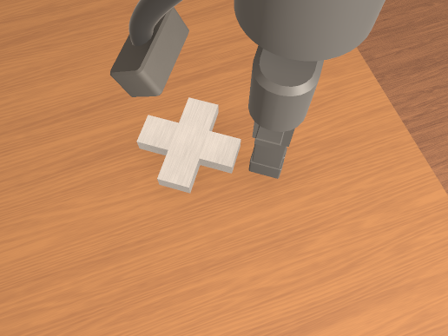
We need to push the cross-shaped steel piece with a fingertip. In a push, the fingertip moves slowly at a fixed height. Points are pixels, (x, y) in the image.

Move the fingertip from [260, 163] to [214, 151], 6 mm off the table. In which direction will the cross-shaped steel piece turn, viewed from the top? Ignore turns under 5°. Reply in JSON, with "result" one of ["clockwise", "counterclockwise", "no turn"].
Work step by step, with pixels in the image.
In the image, it goes mostly left.
The center of mass is at [189, 143].
The push's line passes through the center of mass.
Pushing left, through the center of mass, slides it with almost no turn.
Answer: {"result": "no turn"}
